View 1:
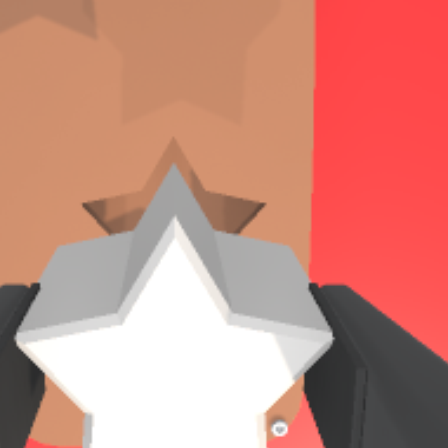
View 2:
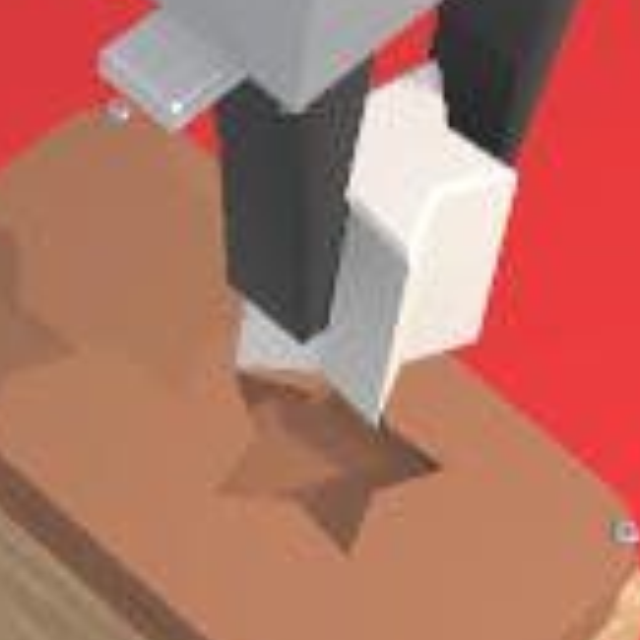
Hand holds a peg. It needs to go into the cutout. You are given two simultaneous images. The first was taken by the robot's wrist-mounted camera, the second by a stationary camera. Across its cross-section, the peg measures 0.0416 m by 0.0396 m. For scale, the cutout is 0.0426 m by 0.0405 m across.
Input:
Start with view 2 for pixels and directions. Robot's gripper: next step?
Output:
It's lined up and straight, so push it straight in.
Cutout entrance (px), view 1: (173, 233)
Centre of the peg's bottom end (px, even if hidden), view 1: (173, 281)
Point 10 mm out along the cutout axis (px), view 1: (173, 243)
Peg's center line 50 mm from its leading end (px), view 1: (174, 390)
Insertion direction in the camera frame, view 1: [0.00, -0.19, 0.98]
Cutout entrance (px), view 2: (323, 448)
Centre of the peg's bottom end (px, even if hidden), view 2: (348, 323)
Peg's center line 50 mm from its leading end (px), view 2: (382, 148)
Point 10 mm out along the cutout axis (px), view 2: (329, 418)
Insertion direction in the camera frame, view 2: [-0.08, 0.57, 0.82]
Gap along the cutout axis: 40.0 mm
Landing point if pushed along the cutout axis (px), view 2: (324, 447)
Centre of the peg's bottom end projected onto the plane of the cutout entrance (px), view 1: (174, 233)

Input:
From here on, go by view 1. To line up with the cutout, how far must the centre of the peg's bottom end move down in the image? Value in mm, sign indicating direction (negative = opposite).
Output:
0.0

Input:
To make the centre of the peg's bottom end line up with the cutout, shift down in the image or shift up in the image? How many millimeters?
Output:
0.0 mm
